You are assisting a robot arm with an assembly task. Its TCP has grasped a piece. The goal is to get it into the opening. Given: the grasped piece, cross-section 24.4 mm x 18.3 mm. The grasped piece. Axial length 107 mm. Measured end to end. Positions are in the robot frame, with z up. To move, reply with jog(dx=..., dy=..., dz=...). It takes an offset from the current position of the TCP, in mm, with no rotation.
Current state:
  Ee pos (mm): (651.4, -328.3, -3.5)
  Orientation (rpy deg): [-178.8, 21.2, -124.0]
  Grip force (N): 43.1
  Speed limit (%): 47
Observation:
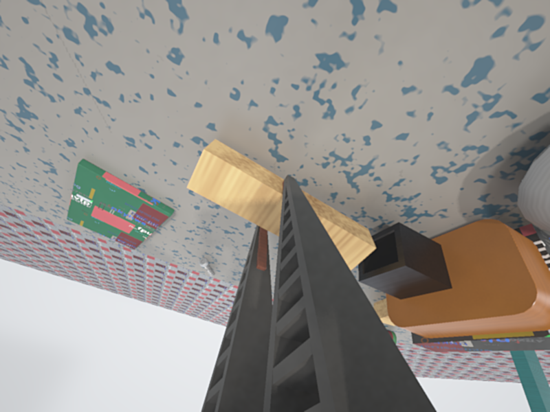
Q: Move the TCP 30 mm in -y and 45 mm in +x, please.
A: jog(dx=45.0, dy=-30.0, dz=0.0)
